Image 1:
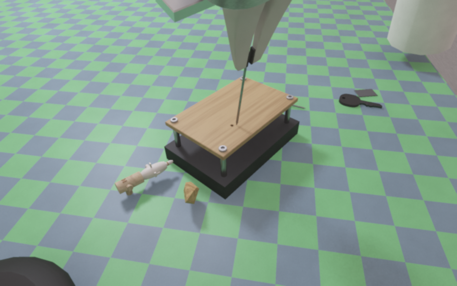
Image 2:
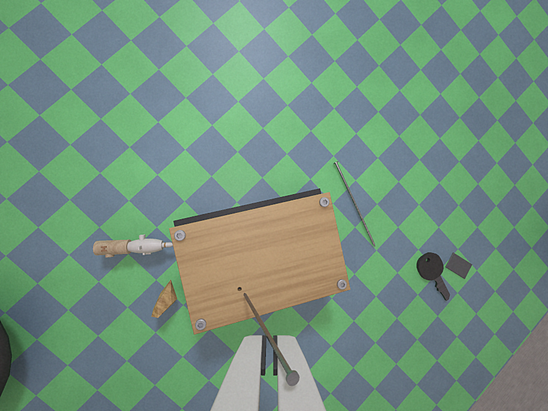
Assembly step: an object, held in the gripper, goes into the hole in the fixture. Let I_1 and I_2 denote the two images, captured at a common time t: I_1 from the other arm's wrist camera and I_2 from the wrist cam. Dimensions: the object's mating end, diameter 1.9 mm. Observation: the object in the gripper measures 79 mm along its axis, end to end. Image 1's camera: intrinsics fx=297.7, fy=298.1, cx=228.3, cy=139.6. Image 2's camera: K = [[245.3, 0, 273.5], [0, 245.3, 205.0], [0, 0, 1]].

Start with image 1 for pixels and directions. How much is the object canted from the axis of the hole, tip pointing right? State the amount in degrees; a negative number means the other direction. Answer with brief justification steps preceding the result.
Tip at (236, 125)
30 mm back along its center line: (241, 91)
If it were straight, that would be at (236, 93)
The difference has a component of 5.4 px right
At about 1.33 px/mm, that's 5.4 / 1.33 = 4.1 mm
Its rear end leans asin(4.1 / 30) = 8° that way, so its tip points left
Answer: -8
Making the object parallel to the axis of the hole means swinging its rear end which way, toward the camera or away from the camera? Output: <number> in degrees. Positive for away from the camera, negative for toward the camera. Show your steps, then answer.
If it were straight, the object would be seen about 52° from end-on
It's seen about 59° from end-on
Its rear end leans 59 - 52 = 7° away from the camera, so its tip points toward the camera
Answer: -7
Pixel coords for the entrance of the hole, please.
(232, 125)
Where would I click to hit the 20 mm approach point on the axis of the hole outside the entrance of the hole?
(231, 104)
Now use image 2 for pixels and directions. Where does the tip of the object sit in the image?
(244, 293)
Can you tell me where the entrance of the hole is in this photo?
(239, 289)
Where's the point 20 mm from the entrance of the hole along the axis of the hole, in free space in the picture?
(239, 302)
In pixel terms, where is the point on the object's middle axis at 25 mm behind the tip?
(253, 309)
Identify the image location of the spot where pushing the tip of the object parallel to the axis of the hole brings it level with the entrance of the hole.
(244, 292)
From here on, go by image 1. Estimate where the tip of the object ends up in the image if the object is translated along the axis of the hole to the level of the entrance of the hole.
(236, 125)
